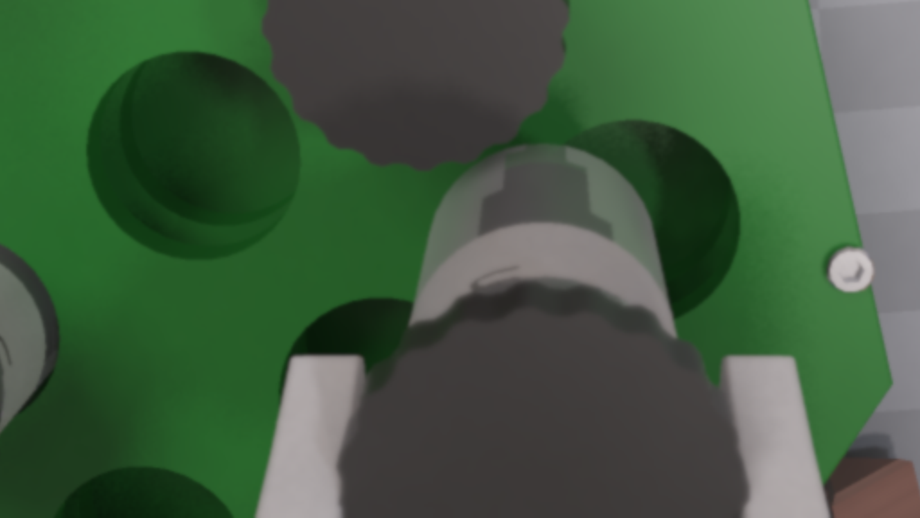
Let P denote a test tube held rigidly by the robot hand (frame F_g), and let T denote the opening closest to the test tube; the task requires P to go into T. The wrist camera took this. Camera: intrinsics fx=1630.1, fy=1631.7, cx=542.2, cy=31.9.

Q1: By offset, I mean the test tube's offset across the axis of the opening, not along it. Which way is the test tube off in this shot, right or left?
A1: It's off to the left.

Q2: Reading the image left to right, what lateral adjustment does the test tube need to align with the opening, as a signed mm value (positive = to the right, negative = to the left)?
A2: +11.7 mm

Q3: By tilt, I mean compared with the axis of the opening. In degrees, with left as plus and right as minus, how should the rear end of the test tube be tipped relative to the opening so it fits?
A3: +2°

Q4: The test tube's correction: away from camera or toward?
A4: Away from the camera.
